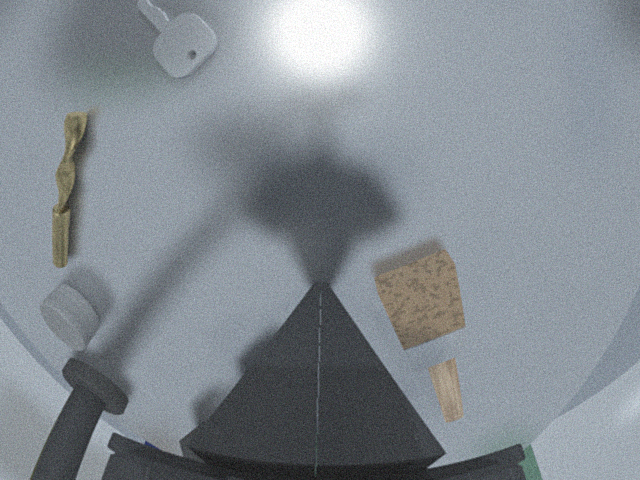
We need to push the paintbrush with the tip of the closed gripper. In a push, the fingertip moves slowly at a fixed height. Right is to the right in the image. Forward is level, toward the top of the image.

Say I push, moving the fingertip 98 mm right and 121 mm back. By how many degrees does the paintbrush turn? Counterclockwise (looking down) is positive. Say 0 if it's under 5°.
0

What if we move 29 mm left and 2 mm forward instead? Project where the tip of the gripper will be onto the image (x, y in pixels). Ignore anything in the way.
(260, 290)
